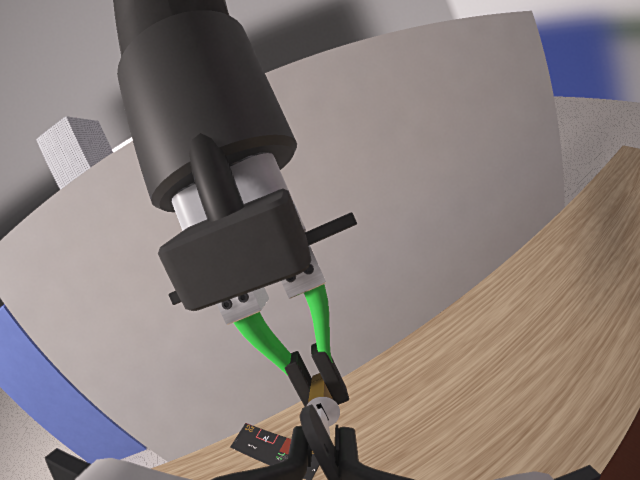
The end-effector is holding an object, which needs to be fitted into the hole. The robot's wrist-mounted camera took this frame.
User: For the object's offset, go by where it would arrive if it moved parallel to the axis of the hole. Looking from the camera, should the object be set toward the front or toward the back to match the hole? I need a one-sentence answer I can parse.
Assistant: It should be set toward the front.
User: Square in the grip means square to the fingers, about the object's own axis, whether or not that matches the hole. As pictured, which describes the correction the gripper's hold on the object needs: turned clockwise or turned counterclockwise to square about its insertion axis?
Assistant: It needs to be turned clockwise.
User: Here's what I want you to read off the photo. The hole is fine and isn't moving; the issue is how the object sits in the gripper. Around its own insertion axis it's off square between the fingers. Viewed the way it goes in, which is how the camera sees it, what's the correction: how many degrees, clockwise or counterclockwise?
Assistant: 26 degrees clockwise
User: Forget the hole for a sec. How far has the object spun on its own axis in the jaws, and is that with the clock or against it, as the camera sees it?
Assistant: 26 degrees against the clock
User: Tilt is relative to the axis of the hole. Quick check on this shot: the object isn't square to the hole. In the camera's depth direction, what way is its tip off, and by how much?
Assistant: Away from the camera, 11°
